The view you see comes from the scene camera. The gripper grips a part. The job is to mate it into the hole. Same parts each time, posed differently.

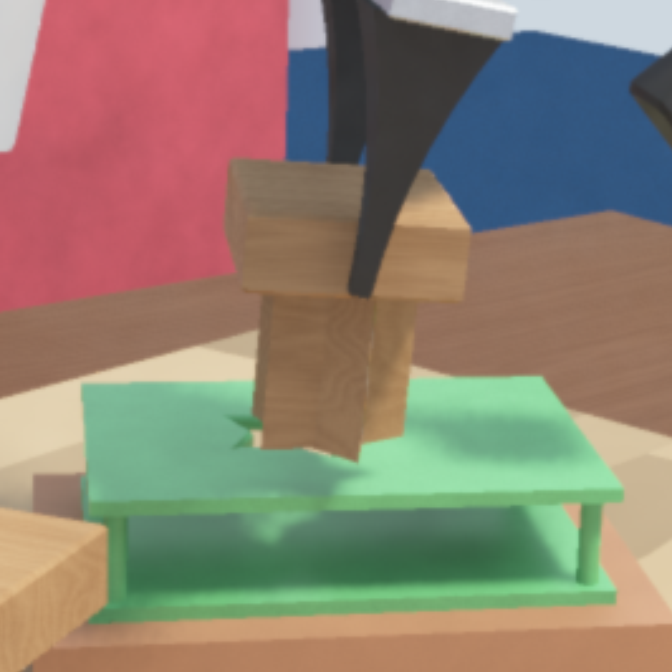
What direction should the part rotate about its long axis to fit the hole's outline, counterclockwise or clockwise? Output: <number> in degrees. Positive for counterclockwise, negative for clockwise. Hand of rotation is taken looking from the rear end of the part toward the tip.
0
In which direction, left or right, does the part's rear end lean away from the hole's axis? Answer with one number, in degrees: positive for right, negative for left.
3
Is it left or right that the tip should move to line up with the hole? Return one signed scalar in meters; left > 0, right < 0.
0.006
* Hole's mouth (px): (297, 430)

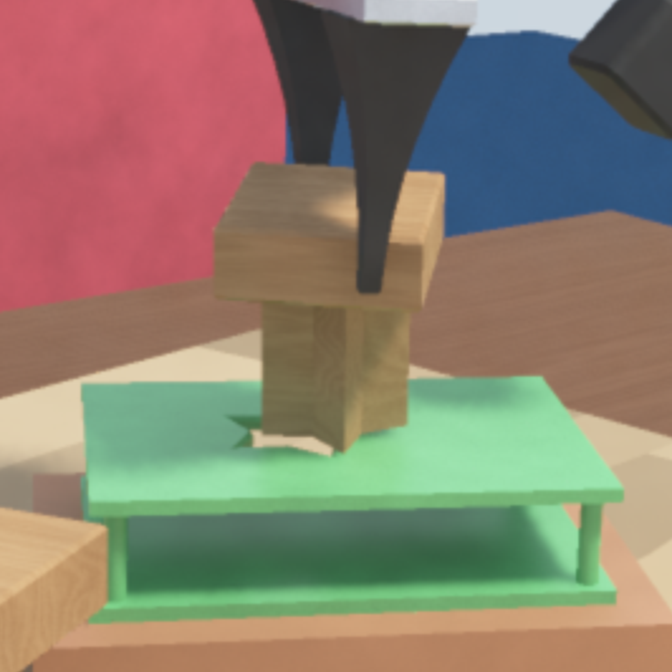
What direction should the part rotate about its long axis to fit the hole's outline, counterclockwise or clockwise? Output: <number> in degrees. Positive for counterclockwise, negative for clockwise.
16
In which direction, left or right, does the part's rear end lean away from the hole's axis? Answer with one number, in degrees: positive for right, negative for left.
-1
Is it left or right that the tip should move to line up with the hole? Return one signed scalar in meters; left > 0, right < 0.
0.008
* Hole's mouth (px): (297, 430)

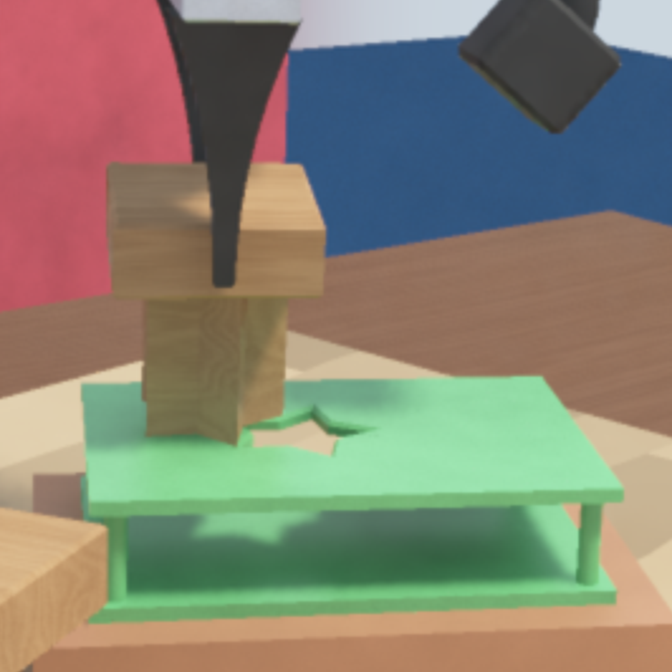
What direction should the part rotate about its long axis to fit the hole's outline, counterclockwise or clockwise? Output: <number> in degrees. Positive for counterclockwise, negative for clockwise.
0
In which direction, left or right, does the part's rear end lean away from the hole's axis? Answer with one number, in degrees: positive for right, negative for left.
1
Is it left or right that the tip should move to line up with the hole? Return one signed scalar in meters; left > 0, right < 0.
-0.021
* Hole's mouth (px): (297, 430)

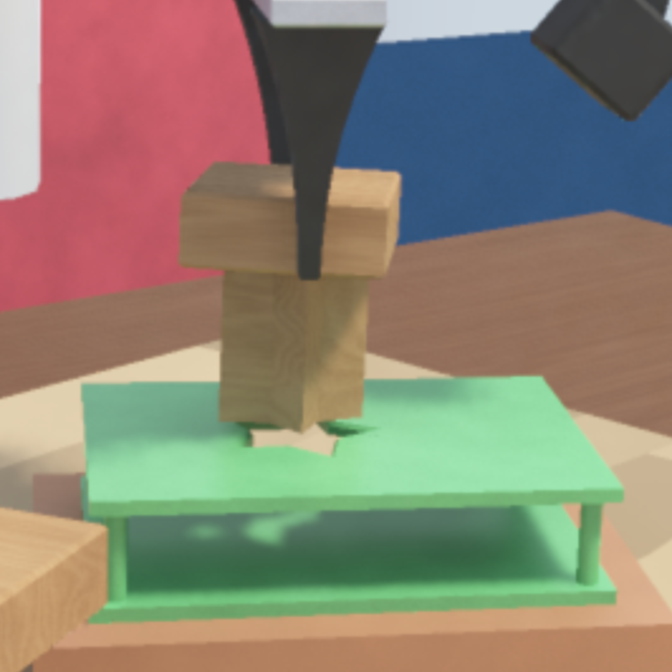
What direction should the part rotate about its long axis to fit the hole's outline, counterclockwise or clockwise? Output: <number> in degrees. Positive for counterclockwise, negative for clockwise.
13
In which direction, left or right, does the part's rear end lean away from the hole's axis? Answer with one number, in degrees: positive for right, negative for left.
1
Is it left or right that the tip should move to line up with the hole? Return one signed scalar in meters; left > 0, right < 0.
-0.003
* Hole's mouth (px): (297, 430)
